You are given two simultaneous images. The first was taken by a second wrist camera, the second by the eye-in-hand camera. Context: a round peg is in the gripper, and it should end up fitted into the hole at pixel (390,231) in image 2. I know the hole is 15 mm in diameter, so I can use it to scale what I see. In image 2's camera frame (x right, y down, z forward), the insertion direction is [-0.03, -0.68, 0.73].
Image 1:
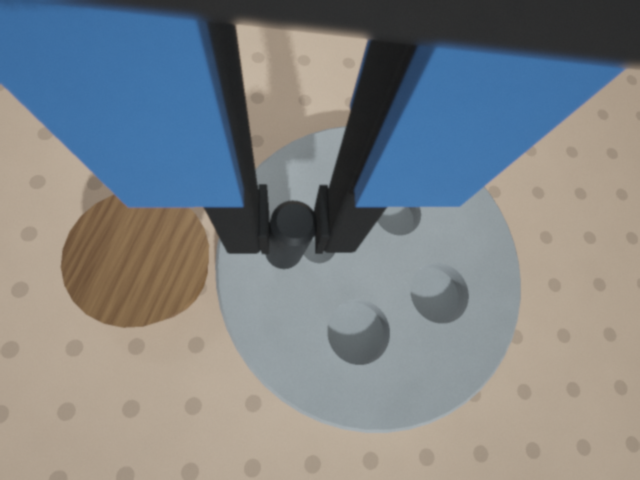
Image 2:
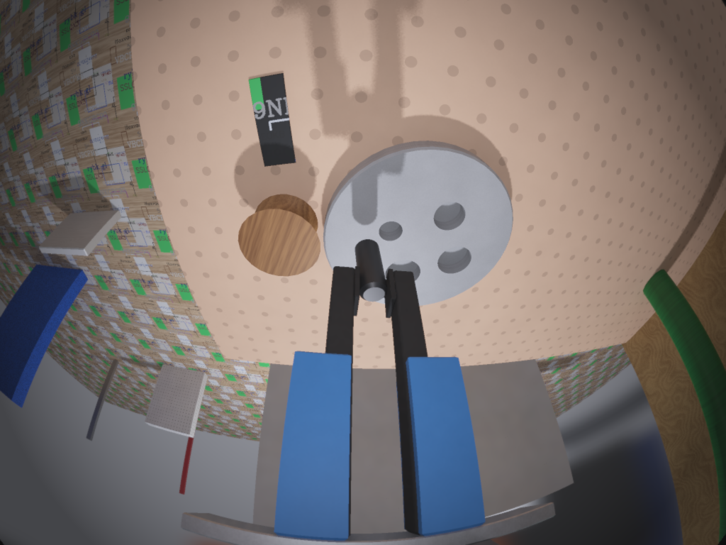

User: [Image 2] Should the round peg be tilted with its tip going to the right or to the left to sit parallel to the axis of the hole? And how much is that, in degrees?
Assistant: right, 3 deg

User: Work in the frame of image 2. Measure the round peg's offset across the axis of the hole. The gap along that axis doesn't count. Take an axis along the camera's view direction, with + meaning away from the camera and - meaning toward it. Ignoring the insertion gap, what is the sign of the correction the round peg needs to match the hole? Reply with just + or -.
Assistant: -

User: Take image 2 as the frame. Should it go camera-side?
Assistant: Yes.

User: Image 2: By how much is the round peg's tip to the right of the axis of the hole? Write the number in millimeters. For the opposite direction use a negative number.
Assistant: -15.9
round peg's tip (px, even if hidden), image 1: (283, 251)
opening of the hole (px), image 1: (318, 245)
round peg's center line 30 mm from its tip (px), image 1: (292, 228)
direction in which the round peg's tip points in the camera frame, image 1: [-0.17, 0.26, 0.95]
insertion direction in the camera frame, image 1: [-0.12, 0.27, 0.96]
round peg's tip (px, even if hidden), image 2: (366, 246)
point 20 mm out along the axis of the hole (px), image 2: (394, 251)
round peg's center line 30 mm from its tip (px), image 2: (372, 283)
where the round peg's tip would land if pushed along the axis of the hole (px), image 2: (365, 236)
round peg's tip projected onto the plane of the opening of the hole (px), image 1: (282, 257)
